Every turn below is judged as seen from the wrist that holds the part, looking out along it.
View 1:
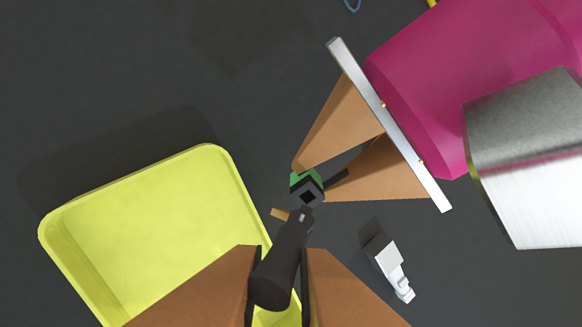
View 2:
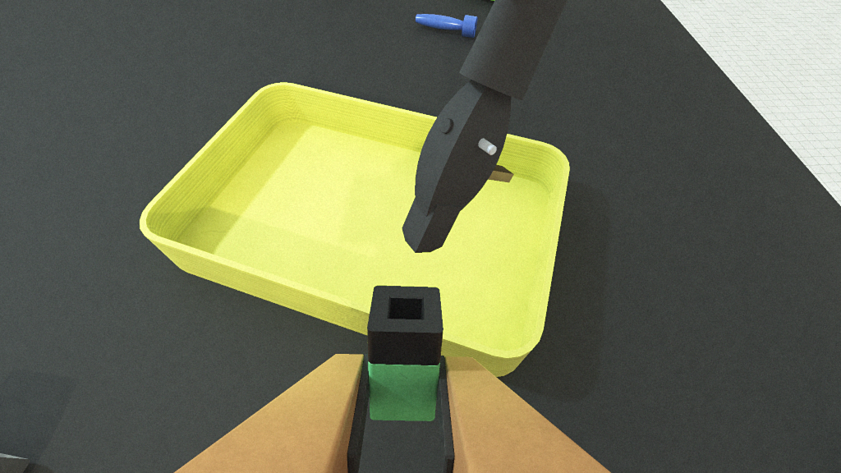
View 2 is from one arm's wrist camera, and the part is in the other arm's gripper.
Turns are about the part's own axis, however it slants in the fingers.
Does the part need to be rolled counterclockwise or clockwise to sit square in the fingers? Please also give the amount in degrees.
counterclockwise, 16°
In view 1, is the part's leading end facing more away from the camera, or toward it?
away
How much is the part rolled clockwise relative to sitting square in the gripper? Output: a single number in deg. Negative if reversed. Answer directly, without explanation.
16
